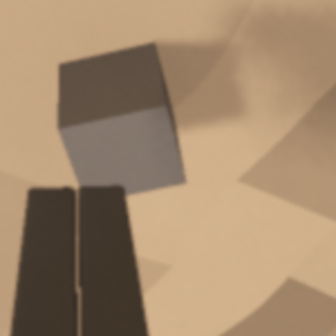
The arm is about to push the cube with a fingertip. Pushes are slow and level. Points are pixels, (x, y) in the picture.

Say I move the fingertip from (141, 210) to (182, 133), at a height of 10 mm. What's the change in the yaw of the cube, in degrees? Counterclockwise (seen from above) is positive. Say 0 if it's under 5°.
33

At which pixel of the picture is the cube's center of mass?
(120, 122)

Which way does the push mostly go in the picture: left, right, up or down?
up
